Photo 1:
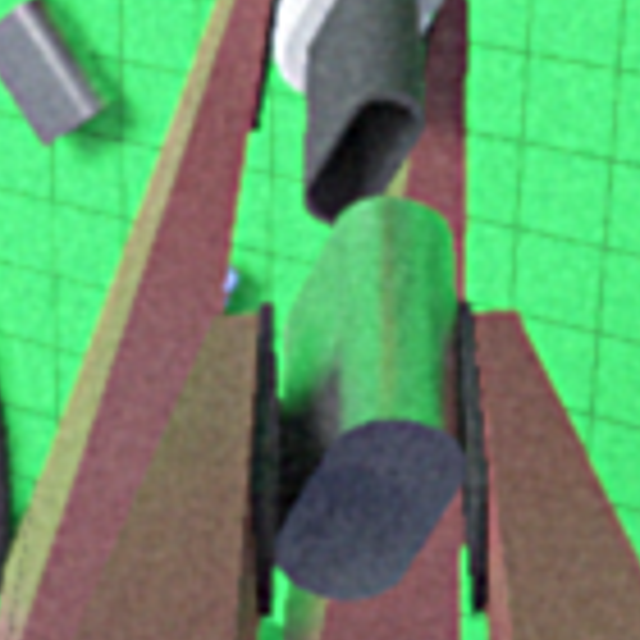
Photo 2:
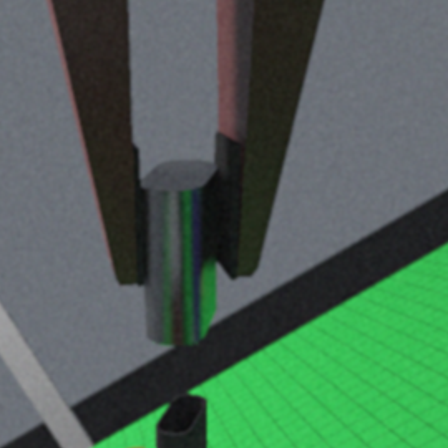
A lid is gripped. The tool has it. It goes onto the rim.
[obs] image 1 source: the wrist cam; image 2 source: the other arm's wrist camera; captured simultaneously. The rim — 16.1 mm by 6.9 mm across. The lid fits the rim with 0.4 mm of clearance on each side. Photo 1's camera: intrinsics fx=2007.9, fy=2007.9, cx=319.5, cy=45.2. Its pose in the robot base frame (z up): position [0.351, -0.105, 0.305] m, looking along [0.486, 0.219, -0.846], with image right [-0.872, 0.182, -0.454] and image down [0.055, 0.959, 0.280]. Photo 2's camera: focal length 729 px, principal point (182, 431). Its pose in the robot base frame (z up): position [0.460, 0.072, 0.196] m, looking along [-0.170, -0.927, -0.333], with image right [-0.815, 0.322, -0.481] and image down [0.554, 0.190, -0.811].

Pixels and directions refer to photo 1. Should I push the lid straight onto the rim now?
No. Turn the lid 4° clockwise, as seen from its back end. Then push it straight on.
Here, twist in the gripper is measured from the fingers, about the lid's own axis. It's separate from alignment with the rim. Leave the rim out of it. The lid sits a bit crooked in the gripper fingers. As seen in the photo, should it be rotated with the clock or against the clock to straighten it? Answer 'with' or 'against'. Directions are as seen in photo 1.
against
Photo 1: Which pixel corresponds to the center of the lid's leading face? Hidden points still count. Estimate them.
(367, 284)
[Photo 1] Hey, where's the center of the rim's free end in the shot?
(362, 160)
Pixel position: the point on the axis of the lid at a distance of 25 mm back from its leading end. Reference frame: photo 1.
(368, 512)
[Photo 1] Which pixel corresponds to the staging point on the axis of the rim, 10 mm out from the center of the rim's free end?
(363, 227)
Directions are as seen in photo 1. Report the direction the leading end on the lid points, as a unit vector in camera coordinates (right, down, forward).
[0.02, -0.55, 0.83]
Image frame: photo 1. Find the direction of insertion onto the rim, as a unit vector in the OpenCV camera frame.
[0.01, -0.52, 0.85]
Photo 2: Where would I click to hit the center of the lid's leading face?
(182, 322)
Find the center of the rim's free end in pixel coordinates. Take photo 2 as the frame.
(181, 413)
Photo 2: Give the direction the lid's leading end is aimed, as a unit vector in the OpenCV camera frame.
[0.01, 0.84, 0.55]
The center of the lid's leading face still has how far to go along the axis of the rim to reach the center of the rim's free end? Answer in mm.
18.1 mm
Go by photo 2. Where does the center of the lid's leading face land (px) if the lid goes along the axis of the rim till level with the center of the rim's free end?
(183, 412)
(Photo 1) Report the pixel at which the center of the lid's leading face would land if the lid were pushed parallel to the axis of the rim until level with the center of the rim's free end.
(366, 158)
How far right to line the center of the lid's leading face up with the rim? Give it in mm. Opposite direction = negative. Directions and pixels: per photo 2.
-0.3
